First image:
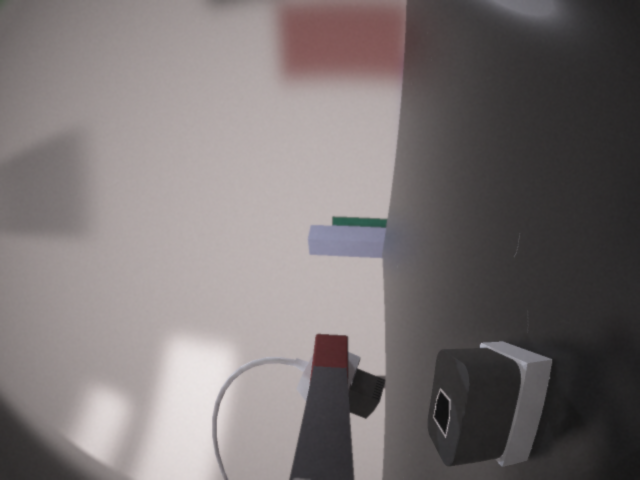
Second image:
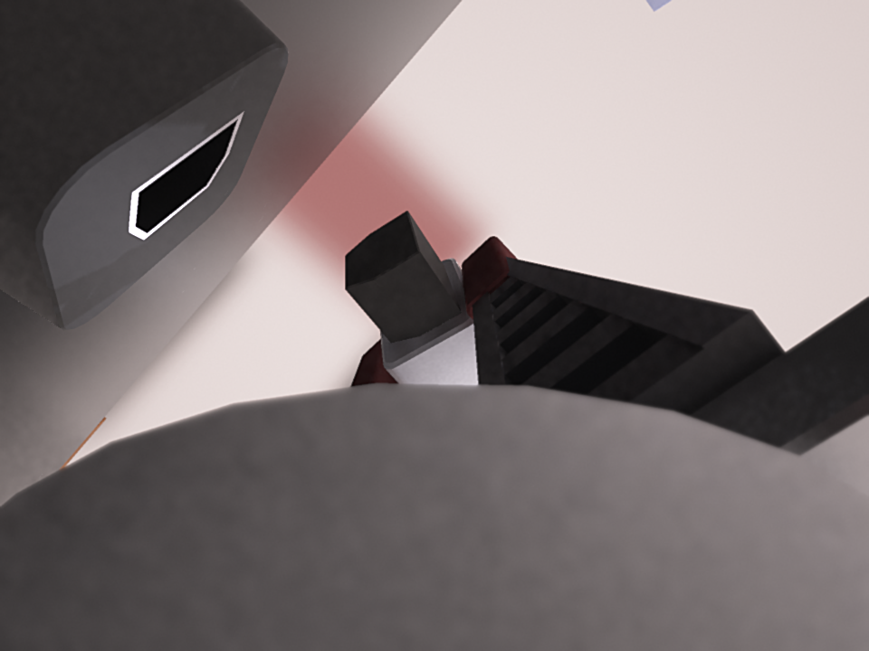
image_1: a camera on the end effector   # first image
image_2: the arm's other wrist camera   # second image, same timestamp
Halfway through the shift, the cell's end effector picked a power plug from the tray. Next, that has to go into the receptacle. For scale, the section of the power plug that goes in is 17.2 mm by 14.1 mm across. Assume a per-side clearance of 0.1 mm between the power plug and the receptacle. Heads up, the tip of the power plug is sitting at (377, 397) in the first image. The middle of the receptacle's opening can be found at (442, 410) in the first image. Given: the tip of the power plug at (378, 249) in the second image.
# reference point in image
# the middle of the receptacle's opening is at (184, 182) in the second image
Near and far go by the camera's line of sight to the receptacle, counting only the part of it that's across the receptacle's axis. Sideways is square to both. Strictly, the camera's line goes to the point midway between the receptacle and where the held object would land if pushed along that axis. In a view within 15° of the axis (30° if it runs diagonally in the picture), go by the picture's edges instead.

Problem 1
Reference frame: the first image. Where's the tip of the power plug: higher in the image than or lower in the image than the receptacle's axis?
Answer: Higher

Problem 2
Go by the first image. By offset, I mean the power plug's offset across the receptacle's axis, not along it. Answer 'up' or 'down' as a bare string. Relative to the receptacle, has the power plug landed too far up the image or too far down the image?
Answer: up

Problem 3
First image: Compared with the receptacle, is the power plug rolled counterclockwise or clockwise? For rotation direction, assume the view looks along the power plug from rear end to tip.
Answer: Clockwise

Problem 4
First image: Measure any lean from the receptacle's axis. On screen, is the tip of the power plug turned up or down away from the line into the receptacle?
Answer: down

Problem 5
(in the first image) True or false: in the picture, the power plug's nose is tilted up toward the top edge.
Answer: False

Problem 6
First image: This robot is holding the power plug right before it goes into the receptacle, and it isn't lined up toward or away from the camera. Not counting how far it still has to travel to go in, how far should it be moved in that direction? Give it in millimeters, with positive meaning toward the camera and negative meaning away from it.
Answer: +12.5 mm

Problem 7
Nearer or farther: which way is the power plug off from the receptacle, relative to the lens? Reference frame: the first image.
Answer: Farther
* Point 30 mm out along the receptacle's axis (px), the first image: (370, 412)
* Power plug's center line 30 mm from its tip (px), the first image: (315, 371)
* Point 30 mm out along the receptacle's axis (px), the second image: (355, 321)
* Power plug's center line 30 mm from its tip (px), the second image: (459, 358)
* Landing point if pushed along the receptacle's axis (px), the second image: (248, 135)
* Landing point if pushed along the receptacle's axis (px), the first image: (433, 396)
